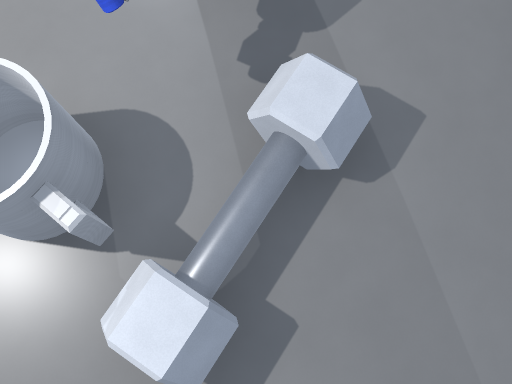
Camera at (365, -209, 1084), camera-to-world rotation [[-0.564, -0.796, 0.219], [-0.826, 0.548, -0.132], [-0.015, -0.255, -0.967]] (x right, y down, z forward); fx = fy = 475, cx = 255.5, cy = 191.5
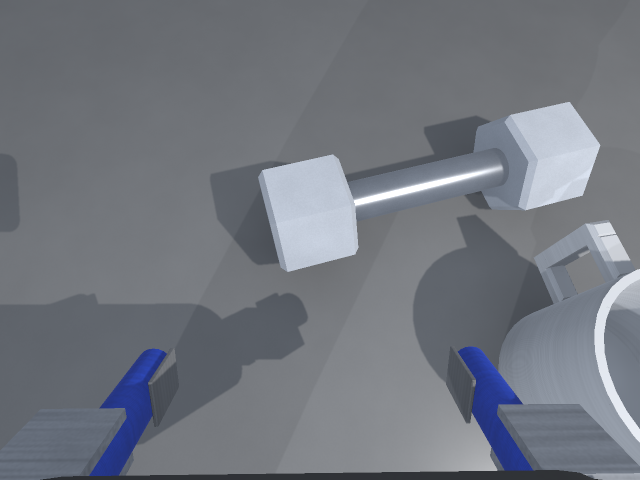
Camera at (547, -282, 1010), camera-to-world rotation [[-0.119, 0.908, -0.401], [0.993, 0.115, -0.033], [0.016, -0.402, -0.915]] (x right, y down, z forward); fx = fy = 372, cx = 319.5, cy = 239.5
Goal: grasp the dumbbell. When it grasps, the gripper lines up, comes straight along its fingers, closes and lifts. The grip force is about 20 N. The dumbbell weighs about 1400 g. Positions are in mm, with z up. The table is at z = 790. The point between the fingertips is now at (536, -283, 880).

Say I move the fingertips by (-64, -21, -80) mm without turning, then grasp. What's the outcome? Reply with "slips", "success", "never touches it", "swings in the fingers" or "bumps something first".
slips

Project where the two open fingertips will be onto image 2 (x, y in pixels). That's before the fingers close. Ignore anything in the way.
(217, 262) and (367, 262)

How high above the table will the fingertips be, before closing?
11 mm

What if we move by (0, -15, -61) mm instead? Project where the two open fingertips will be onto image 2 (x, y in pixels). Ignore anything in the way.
(189, 374) and (375, 373)

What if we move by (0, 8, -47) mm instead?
(228, 378) and (430, 377)
